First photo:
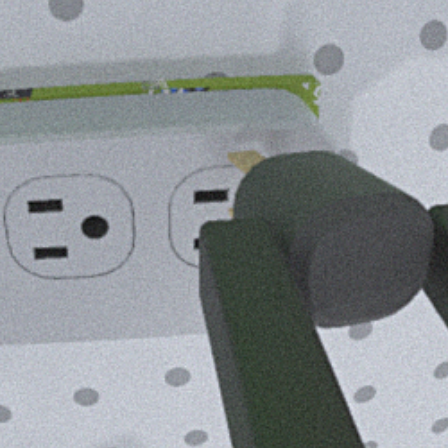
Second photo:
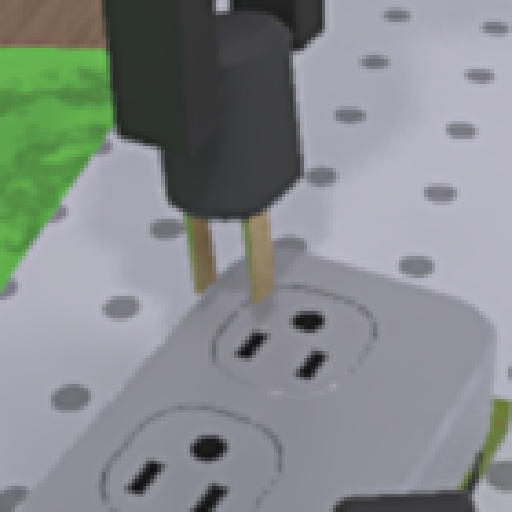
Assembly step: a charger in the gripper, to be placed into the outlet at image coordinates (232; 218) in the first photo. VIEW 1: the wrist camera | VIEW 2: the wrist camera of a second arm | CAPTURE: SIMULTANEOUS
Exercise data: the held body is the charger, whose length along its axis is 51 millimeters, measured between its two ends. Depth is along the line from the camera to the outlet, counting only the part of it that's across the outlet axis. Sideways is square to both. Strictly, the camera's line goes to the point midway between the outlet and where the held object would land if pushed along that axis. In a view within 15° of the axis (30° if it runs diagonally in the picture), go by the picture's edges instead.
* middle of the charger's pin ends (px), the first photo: [262, 179]
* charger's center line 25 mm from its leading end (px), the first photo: [307, 215]
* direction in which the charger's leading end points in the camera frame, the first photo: [-0.16, -0.29, 0.95]
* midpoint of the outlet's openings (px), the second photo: [294, 339]
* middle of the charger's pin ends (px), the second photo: [248, 280]
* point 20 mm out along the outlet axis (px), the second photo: [292, 255]
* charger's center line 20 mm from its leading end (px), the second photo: [235, 186]
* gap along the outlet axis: 5.8 mm
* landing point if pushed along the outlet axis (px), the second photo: [249, 303]
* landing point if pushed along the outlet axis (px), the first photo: [257, 168]
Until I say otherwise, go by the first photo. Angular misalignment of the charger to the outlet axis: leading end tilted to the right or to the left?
left
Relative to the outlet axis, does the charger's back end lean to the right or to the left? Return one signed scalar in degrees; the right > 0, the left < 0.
10
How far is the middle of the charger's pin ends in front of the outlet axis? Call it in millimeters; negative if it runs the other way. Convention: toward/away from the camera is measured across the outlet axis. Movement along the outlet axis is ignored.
9.8
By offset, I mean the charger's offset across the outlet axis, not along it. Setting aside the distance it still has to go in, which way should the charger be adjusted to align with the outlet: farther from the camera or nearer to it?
Farther
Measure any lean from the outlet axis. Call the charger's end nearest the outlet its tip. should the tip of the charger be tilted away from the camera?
no
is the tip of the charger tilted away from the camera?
yes
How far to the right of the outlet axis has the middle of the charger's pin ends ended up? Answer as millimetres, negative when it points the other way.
9.9
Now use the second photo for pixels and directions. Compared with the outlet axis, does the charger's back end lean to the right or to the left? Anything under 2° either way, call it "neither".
left
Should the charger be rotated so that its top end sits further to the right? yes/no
yes
